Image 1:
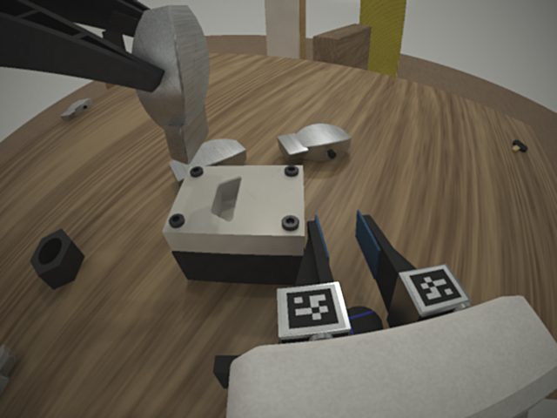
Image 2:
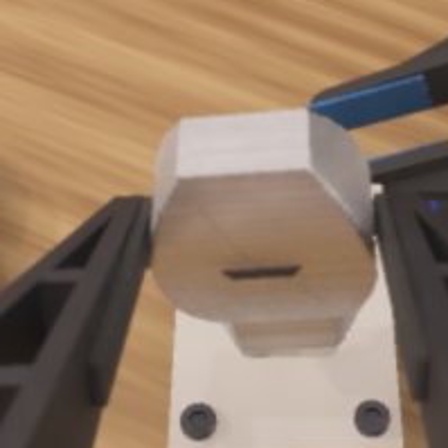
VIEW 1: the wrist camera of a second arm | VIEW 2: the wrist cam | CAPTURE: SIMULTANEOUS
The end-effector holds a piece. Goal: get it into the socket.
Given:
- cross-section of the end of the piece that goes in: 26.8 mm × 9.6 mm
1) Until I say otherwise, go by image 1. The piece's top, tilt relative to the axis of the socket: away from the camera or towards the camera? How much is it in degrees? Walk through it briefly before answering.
If it were straight, the piece would be seen about 60° from end-on
It's seen about 65° from end-on
Its top leans 65 - 60 = 5° away from the camera, so its tip points towards the camera
So: Away, 5°
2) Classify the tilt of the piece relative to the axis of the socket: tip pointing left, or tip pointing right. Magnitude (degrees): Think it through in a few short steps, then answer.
Tip at x=189, y=147
50 mm back along its center line: x=168, y=16
If it were straight, that would be at x=160, y=18
The difference has a component of 7.4 px right
At about 3.14 px/mm, that's 7.4 / 3.14 = 2.4 mm
Its top leans asin(2.4 / 50) = 3° that way, so its tip points left
So: Left, 3°
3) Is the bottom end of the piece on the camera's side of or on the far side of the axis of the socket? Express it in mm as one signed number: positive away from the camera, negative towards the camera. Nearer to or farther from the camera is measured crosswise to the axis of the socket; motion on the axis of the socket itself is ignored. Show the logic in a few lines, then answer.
Image 1: tip at x=189, y=147, socket at x=225, y=197
Image 2: tip at x=290, y=324, socket at x=289, y=331
Let g be the gap along the axis, d the offset away from image 1's camera, and s the offset to the right in image 1
s ≈ -9.5 mm
In image 1 it looks 21.9 mm out along the axis: 0.75 g + 0.67 d + 0.04 s = 21.9
In image 2 it looks 0.1 mm across the axis (right is positive): -0.92 d - 0.39 s = 0.1
Solving: g = 26.2 mm, d = 3.9 mm
So: +3.9
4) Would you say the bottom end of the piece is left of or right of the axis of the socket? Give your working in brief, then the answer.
Tip at x=189, y=147, socket at x=225, y=197
Gap along the axis ≈ 26.4 mm
Pushed straight in, it lands at x=203, y=197
Its miss has a component of 21.4 px left
Scale that way ≈ 2.24 px/mm
Offset = 21.4 / 2.24 = 9.6 mm
So: Left
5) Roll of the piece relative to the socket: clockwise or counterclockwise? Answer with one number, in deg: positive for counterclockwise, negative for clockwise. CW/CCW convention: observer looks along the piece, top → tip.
0
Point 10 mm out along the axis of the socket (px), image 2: x=289, y=310
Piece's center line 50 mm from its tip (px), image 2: x=247, y=158
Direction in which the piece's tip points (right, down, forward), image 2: [0.11, 0.56, 0.82]
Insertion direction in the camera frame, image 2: [0.01, 0.56, 0.83]
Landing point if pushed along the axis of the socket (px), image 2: x=290, y=381
